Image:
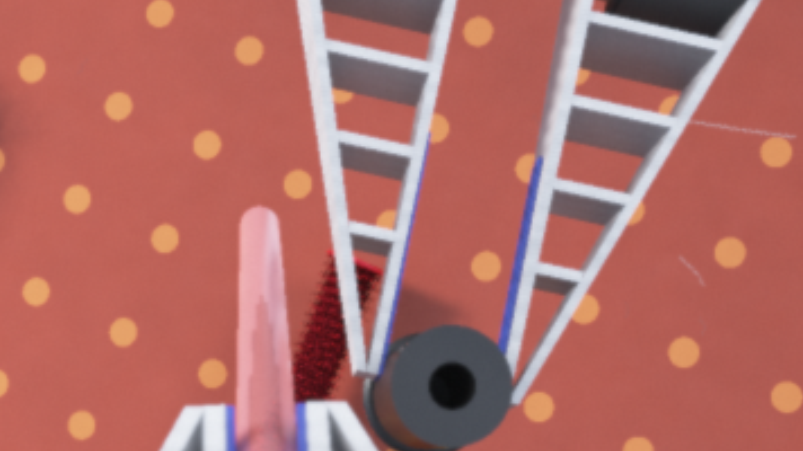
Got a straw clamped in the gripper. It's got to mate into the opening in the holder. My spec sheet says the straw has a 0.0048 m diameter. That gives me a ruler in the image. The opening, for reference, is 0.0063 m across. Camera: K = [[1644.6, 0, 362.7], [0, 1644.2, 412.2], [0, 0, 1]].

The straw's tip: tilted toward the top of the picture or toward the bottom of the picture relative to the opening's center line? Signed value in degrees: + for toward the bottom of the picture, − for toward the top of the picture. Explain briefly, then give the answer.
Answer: Tip at (259, 225)
50 mm back along its center line: (263, 332)
If it were straight, that would be at (261, 151)
The difference has a component of 177.3 px toward the bottom of the picture
At about 10.26 px/mm, that's 177.3 / 10.26 = 17.3 mm
Its rear end leans asin(17.3 / 50) = 20° that way, so its tip points toward the top of the picture
So: -20

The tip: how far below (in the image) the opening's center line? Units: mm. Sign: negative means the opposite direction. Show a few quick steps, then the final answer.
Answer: Tip at (259, 225), opening at (452, 386)
Gap along the axis ≈ 3.9 mm
Pushed straight in, it lands at (259, 229)
Its miss has a component of 155.0 px toward the top of the picture
Scale that way ≈ 7.71 px/mm
Offset = 155.0 / 7.71 = 20.1 mm
So: -20.1
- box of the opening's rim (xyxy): [428, 361, 476, 410]
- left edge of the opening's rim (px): (428, 386)
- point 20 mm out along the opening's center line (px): (472, 378)
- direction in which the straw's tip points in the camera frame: [-0.07, -0.32, 0.95]
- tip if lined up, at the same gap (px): (456, 384)
